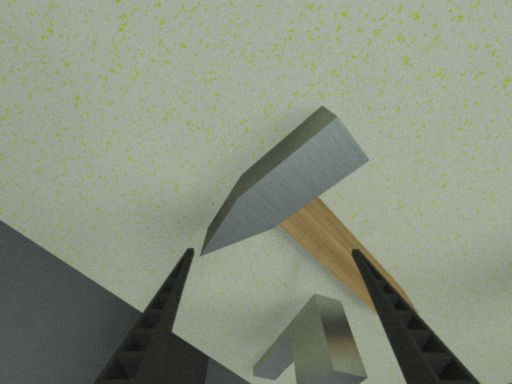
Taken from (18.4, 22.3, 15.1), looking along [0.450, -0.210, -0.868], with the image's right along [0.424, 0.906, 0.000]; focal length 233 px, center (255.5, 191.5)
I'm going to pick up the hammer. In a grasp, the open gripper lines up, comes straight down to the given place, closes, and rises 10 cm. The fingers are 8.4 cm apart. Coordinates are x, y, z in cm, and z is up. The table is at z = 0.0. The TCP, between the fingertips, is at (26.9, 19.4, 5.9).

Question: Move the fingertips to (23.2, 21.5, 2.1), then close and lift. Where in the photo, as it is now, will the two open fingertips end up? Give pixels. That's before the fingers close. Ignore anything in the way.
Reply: (205, 150) and (348, 151)

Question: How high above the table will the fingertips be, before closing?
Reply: 2.1 cm

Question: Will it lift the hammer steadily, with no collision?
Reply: No.

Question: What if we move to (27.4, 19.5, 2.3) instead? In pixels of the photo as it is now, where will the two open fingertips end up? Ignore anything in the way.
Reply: (211, 216) and (336, 217)

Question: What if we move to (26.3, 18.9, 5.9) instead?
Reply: (180, 246) and (340, 247)
